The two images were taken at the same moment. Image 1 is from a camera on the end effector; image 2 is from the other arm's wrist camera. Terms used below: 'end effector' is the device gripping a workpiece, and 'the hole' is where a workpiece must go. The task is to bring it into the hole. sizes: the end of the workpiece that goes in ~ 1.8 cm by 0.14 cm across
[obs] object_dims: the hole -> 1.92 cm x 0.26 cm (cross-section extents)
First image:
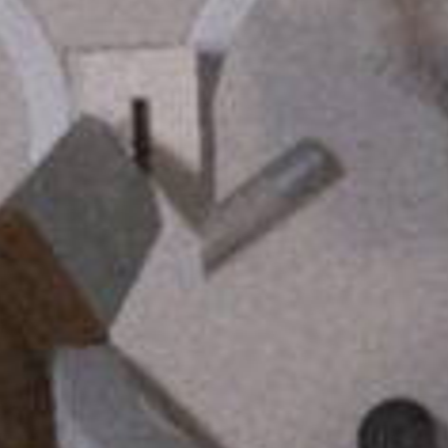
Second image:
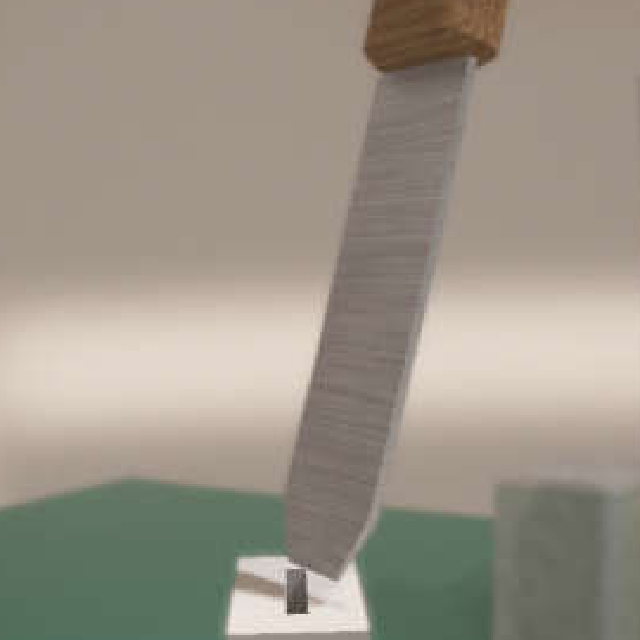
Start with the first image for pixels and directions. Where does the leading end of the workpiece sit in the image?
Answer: [130, 158]
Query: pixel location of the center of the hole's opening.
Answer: [143, 168]
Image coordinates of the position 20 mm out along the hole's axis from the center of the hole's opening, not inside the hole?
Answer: [162, 181]
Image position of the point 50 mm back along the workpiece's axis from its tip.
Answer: [59, 262]
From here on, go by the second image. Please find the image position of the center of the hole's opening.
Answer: [296, 590]
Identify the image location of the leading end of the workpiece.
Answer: [312, 571]
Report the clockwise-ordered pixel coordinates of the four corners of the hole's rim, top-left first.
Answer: [285, 569], [306, 568], [308, 614], [285, 614]
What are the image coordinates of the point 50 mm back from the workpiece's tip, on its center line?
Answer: [404, 164]
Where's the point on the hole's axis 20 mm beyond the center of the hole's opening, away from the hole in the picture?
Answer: [291, 426]
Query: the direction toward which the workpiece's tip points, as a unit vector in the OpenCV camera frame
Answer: [-0.23, 0.97, -0.04]
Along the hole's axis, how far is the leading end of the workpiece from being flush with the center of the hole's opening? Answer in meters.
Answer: 0.003 m
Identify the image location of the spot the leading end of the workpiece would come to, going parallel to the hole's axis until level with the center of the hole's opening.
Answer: [313, 593]
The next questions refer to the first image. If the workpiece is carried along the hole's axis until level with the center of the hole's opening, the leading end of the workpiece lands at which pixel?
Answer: [128, 156]
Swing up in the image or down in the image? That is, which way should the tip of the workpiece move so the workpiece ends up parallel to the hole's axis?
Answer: down
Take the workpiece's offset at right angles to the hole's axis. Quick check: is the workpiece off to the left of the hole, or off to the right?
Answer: It's off to the left.
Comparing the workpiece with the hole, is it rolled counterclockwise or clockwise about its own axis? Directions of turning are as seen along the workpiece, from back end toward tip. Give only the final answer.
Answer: counterclockwise
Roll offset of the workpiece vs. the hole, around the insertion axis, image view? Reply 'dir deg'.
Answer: ccw 32
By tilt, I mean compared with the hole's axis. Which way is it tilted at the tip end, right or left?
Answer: right
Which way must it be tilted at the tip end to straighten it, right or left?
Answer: left
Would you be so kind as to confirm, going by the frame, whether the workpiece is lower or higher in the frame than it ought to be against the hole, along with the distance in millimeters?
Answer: Higher, 2 mm
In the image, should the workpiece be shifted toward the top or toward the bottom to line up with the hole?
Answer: Toward the bottom
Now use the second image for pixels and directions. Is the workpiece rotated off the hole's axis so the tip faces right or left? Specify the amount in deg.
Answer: left, 15°
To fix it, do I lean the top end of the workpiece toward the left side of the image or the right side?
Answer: Left side
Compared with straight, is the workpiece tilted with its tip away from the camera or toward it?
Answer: It's tilted with its tip toward the camera.
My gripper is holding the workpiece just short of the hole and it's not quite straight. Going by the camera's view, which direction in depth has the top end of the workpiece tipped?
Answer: Away from the camera
